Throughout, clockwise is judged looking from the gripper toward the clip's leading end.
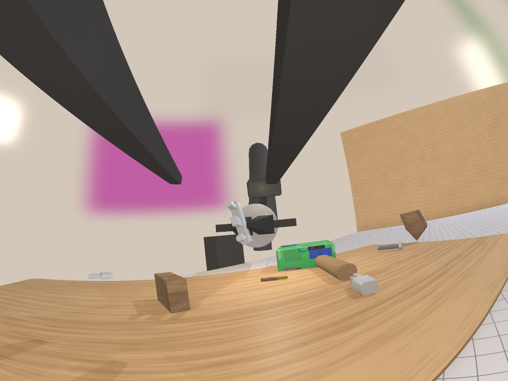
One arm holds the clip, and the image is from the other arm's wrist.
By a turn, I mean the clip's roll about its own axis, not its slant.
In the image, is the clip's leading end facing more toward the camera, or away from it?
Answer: toward
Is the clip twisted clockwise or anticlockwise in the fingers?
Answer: clockwise
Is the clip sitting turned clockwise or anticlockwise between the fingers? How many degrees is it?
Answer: clockwise, 13°
